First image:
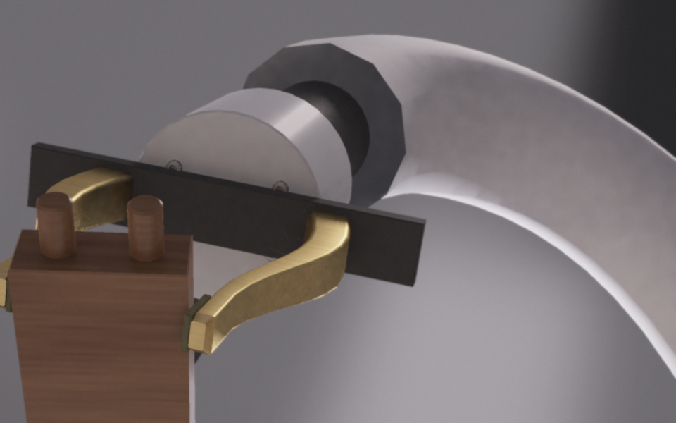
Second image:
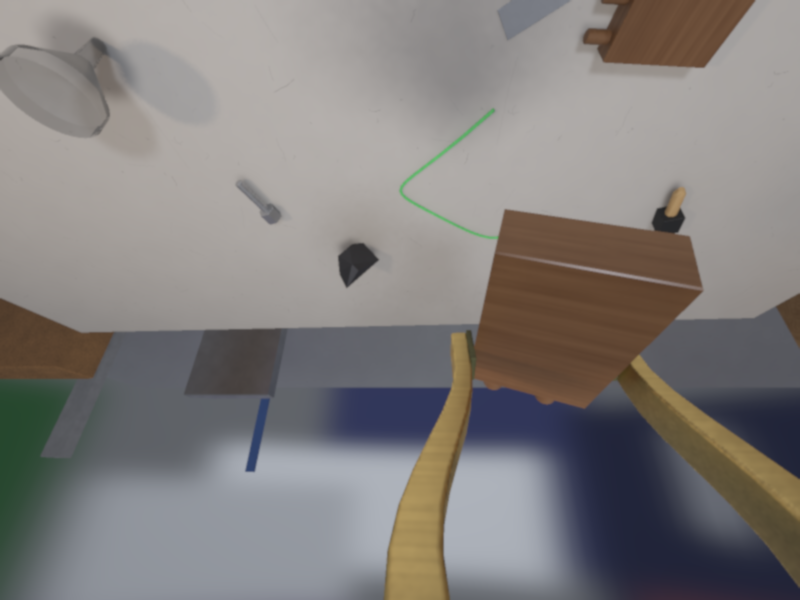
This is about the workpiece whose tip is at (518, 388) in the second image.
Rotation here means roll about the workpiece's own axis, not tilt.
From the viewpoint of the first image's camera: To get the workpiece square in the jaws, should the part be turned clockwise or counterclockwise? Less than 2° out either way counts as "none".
Clockwise
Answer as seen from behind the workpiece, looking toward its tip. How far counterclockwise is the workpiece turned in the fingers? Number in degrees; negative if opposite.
-16
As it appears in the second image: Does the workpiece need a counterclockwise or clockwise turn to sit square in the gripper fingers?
Counterclockwise
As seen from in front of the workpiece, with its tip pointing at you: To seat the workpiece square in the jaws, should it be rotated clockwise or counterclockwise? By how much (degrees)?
16° clockwise
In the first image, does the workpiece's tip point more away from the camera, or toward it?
Toward
